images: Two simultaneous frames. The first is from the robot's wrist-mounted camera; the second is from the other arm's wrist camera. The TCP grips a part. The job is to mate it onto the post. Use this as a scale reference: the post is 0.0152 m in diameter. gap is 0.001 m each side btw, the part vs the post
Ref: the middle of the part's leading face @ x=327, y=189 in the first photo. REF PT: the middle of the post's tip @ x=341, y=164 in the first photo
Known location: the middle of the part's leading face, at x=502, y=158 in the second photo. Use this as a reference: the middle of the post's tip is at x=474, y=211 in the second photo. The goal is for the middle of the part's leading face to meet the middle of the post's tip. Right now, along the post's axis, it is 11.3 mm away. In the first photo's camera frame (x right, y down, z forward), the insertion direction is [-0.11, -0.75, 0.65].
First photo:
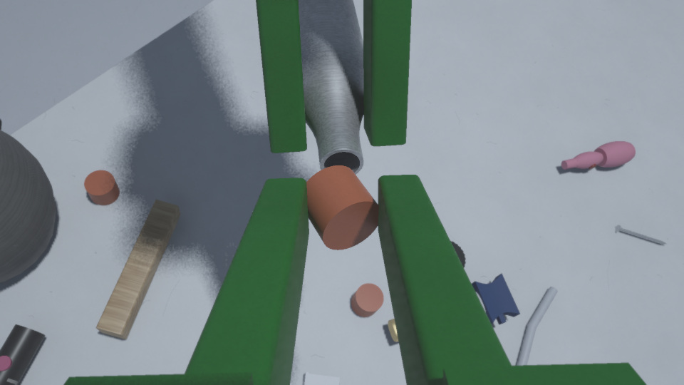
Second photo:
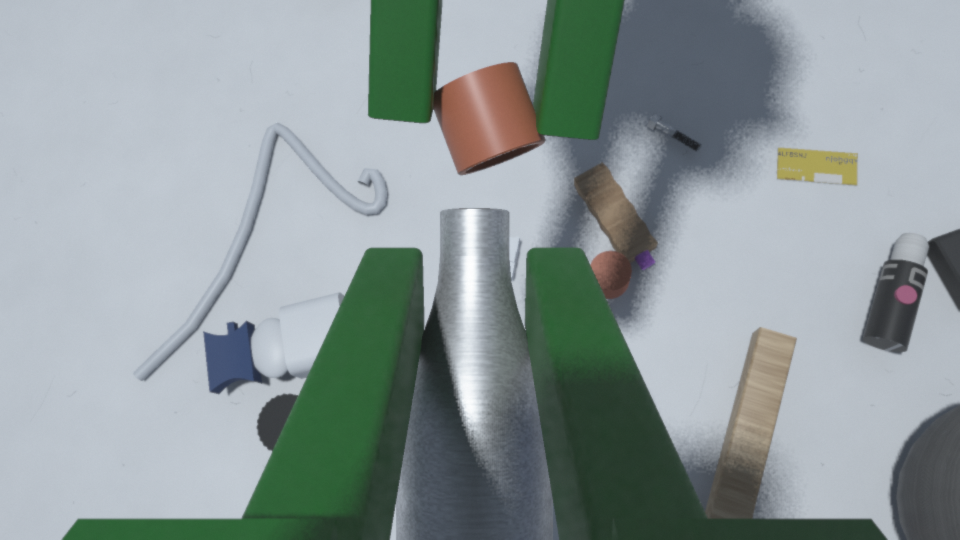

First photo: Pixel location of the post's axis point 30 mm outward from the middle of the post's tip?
x=352, y=235

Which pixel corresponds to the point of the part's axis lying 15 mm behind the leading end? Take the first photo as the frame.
x=348, y=220

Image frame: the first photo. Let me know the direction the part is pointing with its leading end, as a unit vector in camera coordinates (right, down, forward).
[-0.45, -0.64, 0.62]

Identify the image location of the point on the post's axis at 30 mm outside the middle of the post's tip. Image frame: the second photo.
x=474, y=74

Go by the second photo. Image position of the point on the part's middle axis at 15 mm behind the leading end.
x=477, y=93

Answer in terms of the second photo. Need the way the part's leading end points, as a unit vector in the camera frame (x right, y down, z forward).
[0.35, 0.93, 0.03]

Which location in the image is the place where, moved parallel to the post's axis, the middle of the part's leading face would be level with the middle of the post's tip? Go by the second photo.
x=502, y=210

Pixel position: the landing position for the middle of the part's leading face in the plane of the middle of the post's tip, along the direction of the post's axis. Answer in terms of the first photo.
x=324, y=164

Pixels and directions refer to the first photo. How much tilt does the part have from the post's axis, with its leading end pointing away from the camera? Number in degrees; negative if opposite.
1

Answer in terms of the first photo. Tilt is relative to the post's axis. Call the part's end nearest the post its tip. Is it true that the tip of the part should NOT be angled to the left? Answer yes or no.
yes

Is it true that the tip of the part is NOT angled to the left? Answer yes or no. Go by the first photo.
no

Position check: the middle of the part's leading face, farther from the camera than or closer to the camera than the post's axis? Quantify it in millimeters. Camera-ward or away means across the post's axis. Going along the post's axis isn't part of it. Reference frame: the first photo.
Closer, 1 mm

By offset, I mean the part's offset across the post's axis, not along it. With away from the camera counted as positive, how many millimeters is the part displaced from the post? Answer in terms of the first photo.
-1 mm

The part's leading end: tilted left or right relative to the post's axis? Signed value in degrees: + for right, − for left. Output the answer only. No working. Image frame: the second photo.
21
